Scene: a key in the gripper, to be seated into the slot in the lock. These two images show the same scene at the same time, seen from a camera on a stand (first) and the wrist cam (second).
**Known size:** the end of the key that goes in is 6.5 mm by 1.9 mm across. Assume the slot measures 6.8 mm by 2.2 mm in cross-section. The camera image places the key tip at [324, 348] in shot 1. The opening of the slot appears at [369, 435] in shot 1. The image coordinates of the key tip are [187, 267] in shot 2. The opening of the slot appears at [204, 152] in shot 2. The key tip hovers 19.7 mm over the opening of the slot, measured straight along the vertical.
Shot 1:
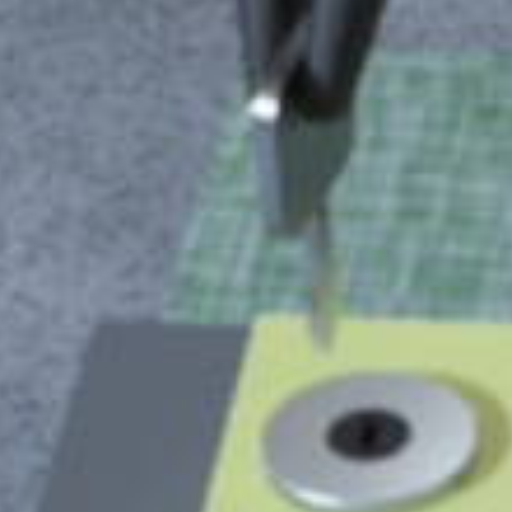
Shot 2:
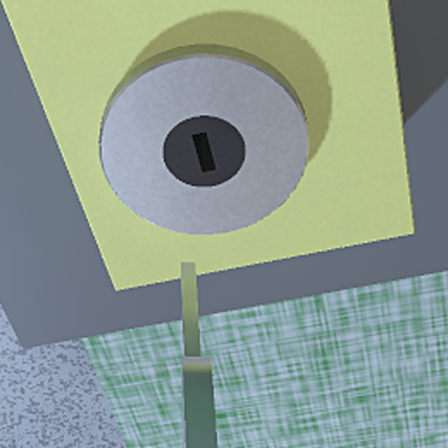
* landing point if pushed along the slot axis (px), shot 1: [337, 457]
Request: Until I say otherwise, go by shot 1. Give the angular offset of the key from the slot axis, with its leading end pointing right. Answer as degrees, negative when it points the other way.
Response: -1
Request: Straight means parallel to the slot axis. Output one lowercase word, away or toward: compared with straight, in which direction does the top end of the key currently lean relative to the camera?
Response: toward
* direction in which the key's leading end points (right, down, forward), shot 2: [-0.03, -0.62, 0.78]
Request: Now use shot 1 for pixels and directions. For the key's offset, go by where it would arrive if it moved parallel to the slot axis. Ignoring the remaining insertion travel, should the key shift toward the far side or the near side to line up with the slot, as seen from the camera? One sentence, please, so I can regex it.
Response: It should shift toward the far side.
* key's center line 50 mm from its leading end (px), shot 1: [300, 54]
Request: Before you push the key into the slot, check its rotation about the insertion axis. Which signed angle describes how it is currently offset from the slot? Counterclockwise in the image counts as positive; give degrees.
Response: -14°
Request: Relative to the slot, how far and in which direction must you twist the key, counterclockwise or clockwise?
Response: Twist it 14° counterclockwise.
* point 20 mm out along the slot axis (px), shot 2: [206, 232]
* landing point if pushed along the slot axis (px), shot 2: [187, 187]
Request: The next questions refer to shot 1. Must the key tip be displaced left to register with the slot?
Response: no
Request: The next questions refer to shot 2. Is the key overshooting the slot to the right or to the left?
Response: left
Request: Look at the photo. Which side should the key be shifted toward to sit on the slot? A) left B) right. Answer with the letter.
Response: B
